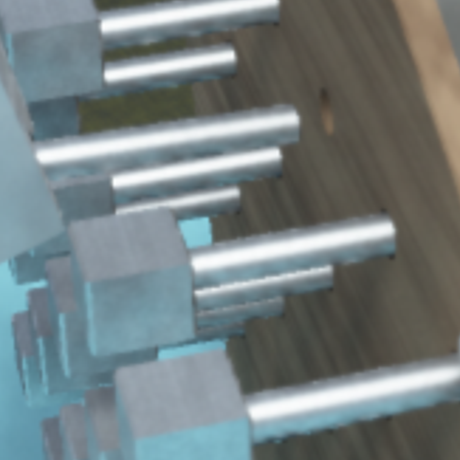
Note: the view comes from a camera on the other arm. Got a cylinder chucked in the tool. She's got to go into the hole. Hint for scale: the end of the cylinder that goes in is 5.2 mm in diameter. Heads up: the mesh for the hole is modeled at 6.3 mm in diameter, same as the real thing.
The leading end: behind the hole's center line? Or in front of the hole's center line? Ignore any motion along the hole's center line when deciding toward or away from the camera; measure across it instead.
behind

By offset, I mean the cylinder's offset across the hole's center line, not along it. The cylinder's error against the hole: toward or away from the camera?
Away

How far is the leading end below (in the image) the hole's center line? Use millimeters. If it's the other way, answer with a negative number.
1

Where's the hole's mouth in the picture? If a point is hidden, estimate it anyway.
[326, 111]

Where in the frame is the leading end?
[296, 123]

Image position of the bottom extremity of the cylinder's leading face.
[299, 142]

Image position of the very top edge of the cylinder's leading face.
[293, 103]

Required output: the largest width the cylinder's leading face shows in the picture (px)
40

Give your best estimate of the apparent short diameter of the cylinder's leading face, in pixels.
10

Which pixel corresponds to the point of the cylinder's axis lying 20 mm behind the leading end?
[145, 145]

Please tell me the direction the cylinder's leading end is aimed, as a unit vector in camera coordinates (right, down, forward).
[0.95, -0.15, 0.26]

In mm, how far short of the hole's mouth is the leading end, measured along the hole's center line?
4 mm

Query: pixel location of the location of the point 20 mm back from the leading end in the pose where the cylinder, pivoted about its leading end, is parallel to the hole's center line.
[144, 148]

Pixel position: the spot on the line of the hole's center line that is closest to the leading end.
[299, 115]

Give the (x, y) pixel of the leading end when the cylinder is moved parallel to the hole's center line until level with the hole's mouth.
[322, 118]
